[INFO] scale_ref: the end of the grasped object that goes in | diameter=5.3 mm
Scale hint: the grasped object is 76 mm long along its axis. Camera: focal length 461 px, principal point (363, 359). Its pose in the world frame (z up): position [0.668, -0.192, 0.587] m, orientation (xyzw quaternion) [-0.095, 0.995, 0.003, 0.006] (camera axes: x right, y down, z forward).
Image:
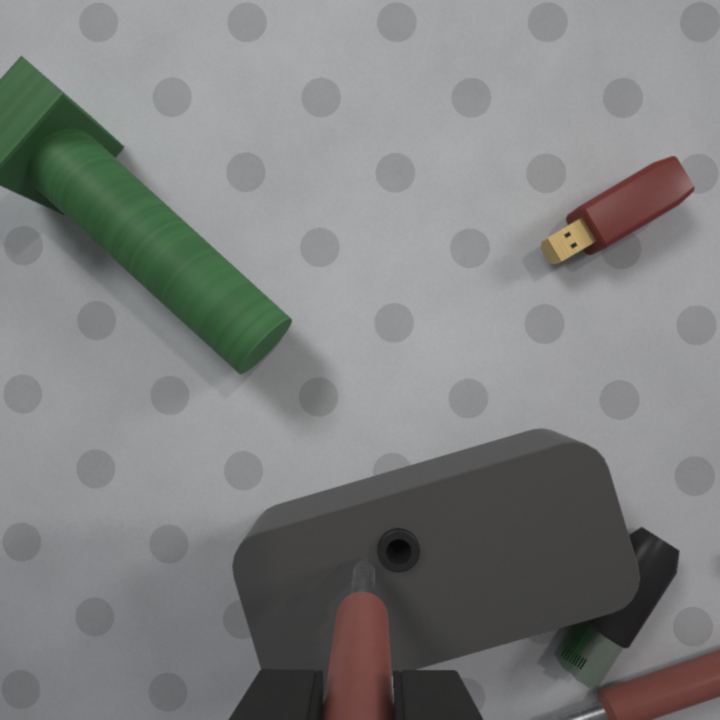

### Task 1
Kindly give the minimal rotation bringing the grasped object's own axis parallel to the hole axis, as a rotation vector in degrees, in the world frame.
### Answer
[0, 0, 0]
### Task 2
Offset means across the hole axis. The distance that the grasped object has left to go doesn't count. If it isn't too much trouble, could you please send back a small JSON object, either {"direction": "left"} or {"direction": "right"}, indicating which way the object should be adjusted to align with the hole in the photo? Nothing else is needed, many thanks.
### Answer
{"direction": "right"}
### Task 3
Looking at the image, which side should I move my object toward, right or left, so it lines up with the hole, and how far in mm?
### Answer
Right, 8.9 mm
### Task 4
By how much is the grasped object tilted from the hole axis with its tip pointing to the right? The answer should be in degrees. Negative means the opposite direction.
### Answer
0
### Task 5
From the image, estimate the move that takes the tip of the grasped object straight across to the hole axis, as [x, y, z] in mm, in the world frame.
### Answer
[-8.5, -2.7, 0.0]
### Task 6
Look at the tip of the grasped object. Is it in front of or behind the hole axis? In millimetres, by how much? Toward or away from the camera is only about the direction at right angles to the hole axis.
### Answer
0.5 mm behind
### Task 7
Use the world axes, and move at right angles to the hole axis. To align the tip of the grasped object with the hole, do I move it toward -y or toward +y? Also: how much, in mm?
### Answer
2.7 mm -y
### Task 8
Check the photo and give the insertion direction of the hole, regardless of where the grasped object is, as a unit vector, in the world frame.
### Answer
[0.00, 0.00, -1.00]
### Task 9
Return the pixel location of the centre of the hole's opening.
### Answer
(398, 551)
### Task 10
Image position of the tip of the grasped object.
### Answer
(364, 558)
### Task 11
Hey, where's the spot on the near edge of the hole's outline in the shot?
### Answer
(398, 539)
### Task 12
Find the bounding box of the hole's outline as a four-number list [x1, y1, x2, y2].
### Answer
[386, 539, 411, 564]
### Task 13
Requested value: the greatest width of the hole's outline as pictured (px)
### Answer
26
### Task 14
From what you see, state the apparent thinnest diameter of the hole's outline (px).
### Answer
25
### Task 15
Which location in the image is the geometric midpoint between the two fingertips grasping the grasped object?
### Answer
(358, 700)
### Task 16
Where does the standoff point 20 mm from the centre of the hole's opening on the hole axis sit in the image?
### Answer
(404, 590)
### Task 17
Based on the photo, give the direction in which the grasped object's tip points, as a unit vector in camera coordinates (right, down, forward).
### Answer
[0.02, 0.00, 1.00]
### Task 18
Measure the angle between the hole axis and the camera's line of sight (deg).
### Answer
23
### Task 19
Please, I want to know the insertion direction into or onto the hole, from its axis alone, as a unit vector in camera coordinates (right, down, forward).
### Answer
[0.01, 0.00, 1.00]
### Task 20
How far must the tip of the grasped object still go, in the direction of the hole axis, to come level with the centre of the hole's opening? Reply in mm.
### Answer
1.4 mm
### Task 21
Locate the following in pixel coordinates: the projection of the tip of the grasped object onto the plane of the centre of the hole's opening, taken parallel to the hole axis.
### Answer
(364, 555)
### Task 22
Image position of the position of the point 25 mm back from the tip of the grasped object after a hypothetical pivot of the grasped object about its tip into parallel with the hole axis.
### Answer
(363, 611)
